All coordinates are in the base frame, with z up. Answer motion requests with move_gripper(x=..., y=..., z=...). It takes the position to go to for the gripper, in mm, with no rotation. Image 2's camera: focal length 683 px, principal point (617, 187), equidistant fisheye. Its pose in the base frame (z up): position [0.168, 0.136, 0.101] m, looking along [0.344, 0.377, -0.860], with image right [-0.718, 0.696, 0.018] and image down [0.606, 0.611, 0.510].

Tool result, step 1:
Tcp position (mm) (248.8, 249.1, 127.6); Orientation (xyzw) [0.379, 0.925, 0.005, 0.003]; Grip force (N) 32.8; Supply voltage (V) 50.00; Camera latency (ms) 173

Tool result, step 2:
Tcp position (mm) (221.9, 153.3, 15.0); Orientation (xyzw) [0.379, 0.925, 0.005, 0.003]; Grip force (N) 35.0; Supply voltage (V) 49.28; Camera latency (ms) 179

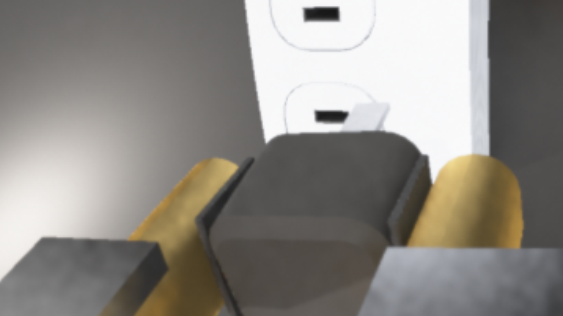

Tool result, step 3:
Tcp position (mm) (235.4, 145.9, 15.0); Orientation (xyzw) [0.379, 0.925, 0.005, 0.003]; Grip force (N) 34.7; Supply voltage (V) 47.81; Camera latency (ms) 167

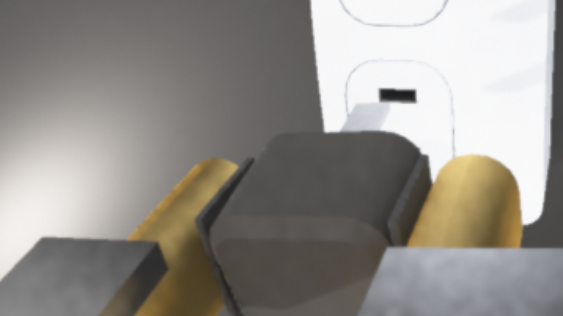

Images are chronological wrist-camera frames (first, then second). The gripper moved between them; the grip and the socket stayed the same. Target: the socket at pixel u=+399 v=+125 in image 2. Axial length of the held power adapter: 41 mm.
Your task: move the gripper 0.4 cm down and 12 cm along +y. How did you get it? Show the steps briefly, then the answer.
Now at (235.4, 145.9, 15.0)
Move by (0.0, 120.0, -4.0)
x: 235.4 + 0.0 = 235.4
y: 145.9 + 120.0 = 265.9
z: 15.0 - 4.0 = 11.0
=> move_gripper(x=235.4, y=265.9, z=11.0)
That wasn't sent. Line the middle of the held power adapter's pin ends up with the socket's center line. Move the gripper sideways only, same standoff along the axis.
move_gripper(x=238.3, y=148.6, z=15.0)
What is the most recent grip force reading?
34.7 N
